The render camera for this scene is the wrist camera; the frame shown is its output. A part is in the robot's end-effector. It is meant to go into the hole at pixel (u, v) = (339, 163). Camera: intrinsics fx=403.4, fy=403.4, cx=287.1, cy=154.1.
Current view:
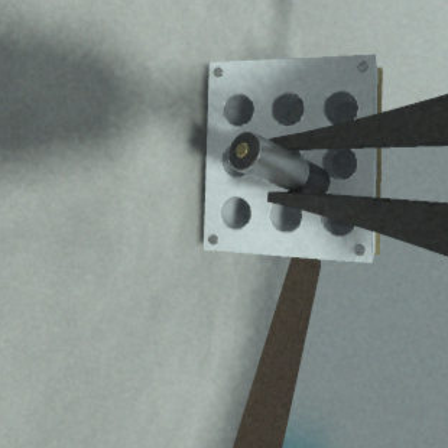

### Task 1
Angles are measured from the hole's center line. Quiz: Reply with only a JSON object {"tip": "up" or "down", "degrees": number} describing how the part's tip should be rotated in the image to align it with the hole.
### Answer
{"tip": "up", "degrees": 13.7}

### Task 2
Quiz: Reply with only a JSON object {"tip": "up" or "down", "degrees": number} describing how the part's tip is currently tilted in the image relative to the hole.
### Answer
{"tip": "down", "degrees": 13.7}

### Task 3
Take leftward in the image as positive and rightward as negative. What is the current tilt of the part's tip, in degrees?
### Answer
-19.1°

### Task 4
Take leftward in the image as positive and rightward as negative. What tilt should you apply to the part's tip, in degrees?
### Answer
19.1°

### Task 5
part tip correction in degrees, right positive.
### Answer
-19.1

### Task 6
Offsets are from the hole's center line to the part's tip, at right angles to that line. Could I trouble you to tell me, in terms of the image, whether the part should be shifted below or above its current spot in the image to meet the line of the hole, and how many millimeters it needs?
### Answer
Above, 8.8 mm

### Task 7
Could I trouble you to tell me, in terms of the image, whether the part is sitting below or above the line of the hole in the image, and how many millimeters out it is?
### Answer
Below, 8.8 mm

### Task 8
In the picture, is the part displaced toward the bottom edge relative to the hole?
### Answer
Yes

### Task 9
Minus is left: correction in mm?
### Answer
9.5 mm
